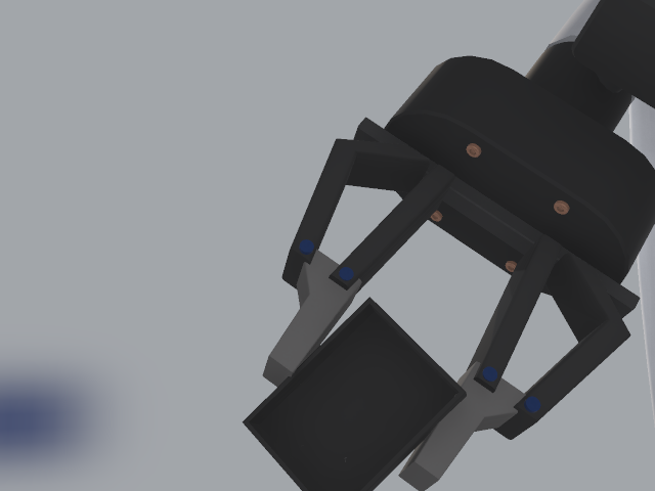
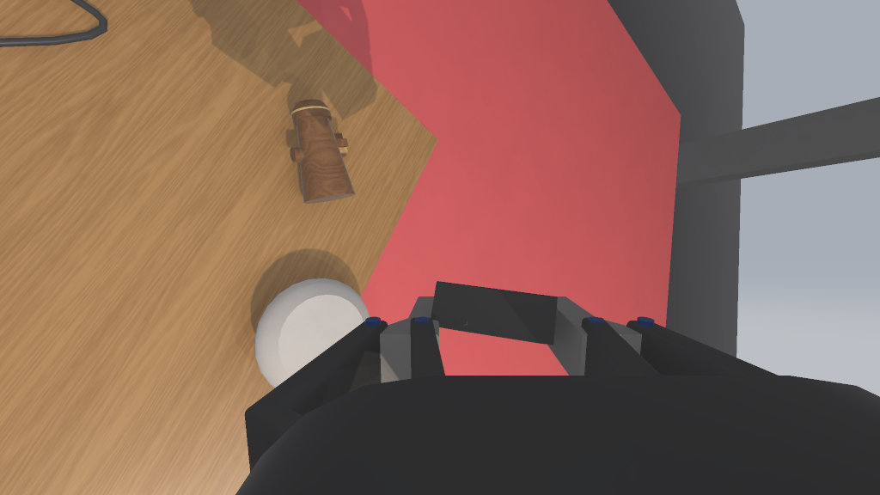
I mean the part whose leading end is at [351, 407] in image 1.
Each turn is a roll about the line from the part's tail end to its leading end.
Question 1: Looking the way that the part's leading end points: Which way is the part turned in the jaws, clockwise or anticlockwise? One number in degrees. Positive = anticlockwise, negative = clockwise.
11
